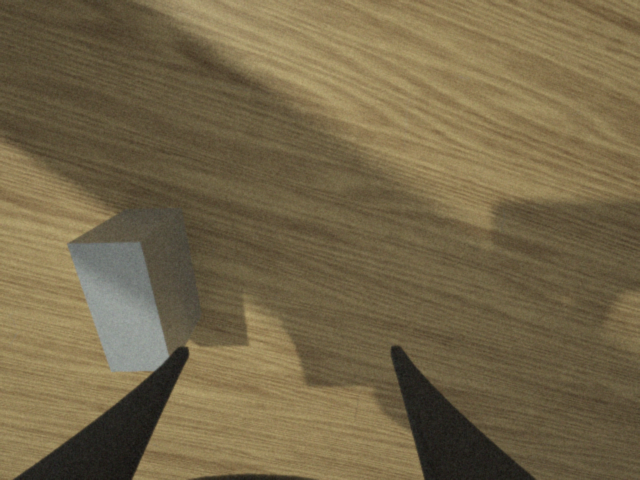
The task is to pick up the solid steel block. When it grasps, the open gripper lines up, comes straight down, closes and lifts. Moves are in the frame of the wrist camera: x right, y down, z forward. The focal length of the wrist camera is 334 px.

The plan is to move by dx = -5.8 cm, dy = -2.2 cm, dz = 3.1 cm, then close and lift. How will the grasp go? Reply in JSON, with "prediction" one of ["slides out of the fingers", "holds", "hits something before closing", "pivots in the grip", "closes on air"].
{"prediction": "holds"}

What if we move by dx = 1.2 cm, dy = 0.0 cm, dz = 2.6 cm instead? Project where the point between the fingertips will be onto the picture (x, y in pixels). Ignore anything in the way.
(321, 332)

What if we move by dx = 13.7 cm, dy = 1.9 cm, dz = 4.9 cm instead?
(553, 355)
